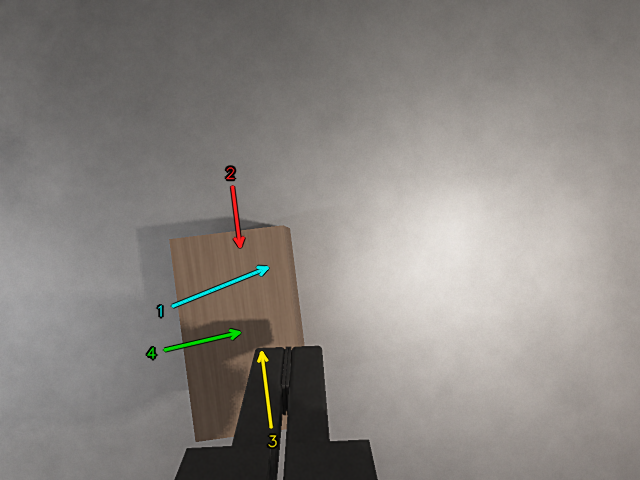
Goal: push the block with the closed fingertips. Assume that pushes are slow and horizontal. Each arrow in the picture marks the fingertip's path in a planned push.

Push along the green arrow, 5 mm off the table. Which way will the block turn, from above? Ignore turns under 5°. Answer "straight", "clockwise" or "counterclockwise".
counterclockwise

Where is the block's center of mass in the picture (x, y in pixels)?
[250, 318]
